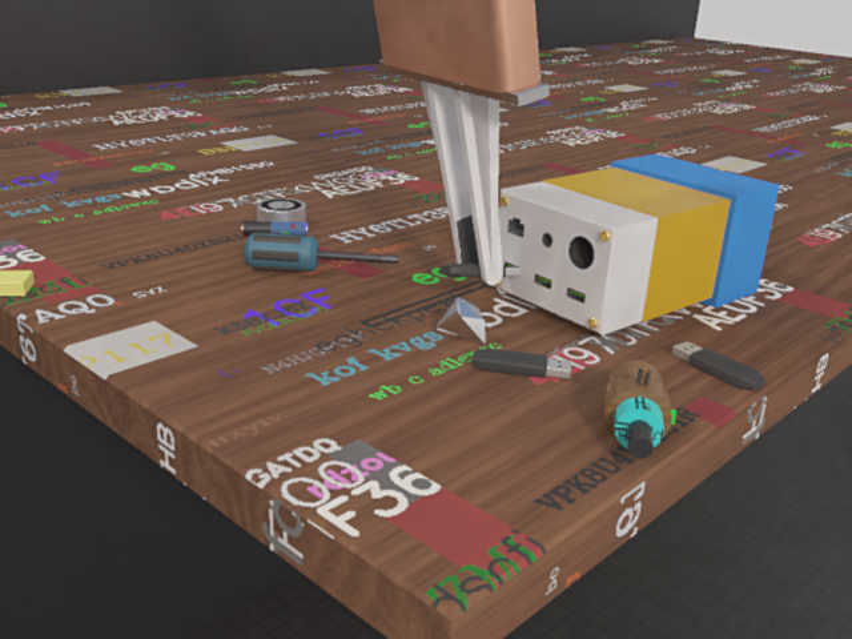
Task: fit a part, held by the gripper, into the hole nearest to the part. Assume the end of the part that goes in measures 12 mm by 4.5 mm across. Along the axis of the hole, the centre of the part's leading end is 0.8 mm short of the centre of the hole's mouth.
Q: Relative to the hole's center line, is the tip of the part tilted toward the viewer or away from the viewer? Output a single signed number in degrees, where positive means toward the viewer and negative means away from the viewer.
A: 1

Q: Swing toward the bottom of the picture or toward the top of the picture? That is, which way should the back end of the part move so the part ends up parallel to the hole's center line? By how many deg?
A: Down, 12°

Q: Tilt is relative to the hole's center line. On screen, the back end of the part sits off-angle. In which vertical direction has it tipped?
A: Up

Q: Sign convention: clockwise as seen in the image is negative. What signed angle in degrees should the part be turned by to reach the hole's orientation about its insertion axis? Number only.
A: -18

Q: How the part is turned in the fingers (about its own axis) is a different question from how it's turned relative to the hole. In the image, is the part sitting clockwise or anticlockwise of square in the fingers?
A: anticlockwise

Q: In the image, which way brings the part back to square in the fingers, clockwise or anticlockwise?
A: clockwise

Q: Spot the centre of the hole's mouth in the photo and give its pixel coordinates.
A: (512, 268)

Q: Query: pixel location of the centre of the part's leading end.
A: (513, 271)

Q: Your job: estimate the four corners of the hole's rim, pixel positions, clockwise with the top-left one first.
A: (505, 261), (520, 267), (519, 275), (504, 269)

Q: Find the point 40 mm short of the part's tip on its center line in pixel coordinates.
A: (458, 270)

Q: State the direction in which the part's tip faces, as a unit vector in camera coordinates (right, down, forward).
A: [0.82, -0.01, 0.58]

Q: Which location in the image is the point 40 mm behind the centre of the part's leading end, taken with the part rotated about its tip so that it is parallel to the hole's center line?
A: (462, 285)

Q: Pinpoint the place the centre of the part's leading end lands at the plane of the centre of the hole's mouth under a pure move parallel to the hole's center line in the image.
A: (514, 271)
